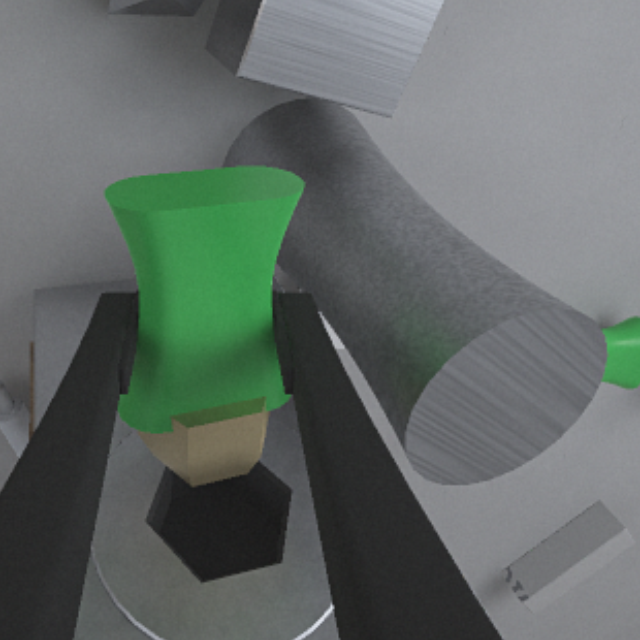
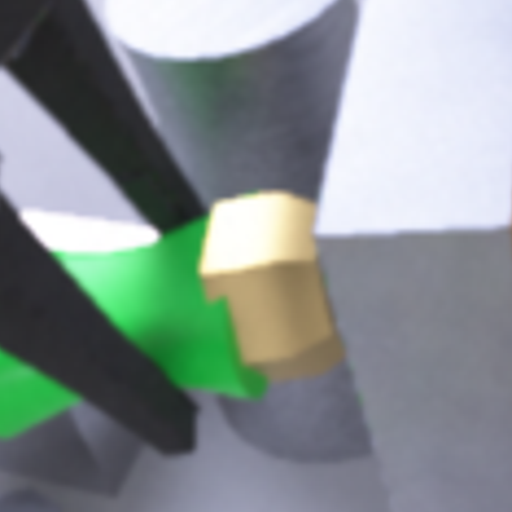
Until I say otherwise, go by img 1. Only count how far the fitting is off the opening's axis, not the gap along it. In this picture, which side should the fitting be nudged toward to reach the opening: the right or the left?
It should be nudged toward the right.
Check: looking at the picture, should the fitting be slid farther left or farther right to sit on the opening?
Farther right
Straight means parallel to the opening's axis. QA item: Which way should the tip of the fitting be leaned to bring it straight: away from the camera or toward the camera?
The tip should be leaned 6° away from the camera.
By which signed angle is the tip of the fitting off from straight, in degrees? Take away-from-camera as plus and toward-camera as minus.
-6°
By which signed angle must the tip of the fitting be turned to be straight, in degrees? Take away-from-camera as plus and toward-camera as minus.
+6°
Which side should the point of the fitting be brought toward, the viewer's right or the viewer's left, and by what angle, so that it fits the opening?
The viewer's left, 4°
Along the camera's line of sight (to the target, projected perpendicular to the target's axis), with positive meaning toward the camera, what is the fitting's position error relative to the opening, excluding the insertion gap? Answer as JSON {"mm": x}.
{"mm": -7}
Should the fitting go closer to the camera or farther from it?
Closer
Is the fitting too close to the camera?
No.
